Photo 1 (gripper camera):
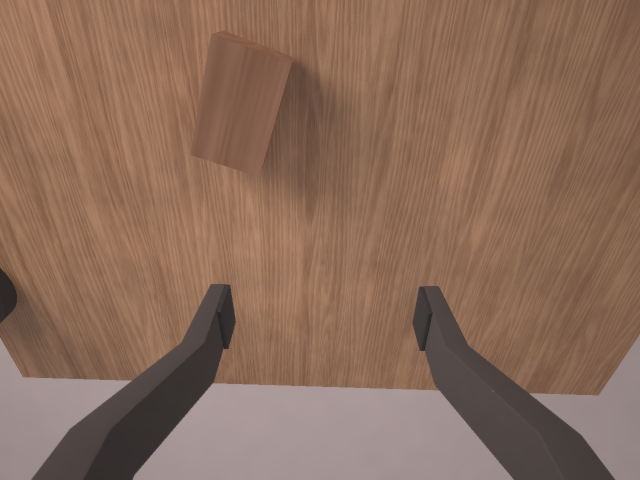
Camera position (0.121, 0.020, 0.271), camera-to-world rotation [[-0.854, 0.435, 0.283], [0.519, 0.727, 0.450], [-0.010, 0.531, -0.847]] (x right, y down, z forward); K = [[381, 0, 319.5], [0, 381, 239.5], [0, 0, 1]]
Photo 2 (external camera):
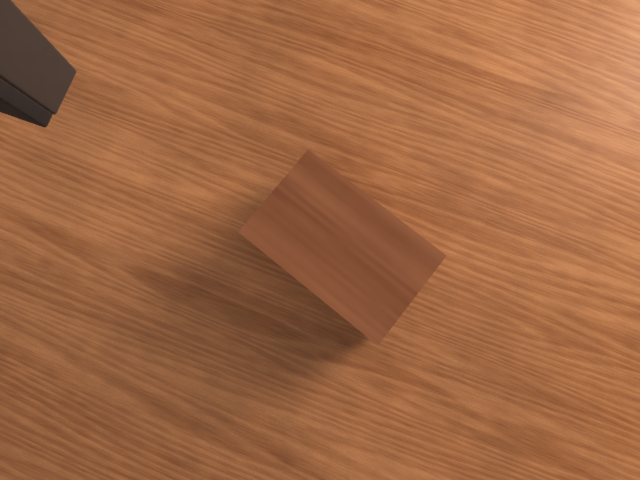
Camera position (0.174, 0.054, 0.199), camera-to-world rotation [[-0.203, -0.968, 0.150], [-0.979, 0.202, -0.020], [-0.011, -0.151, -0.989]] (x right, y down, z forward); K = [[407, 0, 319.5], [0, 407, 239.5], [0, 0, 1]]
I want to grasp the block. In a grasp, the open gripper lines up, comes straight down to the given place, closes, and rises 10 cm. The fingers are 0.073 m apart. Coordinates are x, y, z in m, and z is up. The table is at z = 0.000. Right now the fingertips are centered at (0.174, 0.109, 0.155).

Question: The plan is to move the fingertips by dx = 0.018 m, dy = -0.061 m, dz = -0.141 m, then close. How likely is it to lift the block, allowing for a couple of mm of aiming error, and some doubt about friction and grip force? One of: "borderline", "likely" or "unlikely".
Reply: borderline

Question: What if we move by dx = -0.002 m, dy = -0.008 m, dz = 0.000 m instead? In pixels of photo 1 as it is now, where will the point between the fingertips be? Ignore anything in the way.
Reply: (318, 288)

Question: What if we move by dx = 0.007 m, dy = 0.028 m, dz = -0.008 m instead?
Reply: (342, 337)

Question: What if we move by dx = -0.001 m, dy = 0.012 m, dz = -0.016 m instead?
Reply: (339, 297)

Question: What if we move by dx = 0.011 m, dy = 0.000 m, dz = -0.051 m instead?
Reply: (306, 246)
